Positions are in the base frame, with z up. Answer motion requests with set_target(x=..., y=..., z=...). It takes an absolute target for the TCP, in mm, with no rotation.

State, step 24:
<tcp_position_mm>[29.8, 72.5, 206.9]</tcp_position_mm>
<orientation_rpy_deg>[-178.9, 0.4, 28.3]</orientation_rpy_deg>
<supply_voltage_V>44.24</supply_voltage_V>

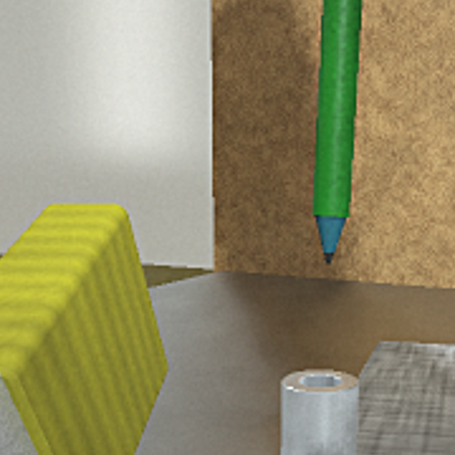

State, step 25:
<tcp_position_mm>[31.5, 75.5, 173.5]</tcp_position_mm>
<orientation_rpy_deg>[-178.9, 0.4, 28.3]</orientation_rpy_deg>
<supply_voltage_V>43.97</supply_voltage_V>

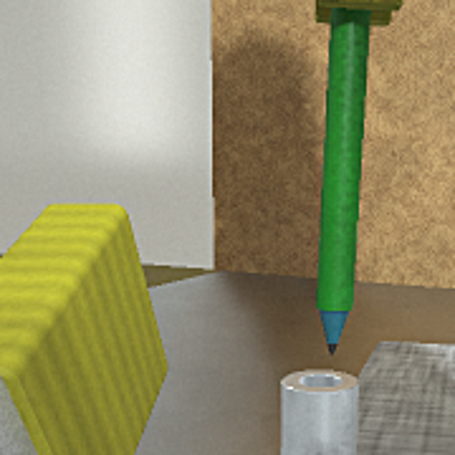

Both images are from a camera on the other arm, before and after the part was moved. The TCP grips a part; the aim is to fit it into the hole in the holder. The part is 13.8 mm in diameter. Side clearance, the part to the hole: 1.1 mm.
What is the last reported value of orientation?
[-178.9, 0.4, 28.3]

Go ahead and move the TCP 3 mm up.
set_target(x=31.5, y=75.5, z=176.5)

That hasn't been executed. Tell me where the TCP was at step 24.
[29.8, 72.5, 206.9]
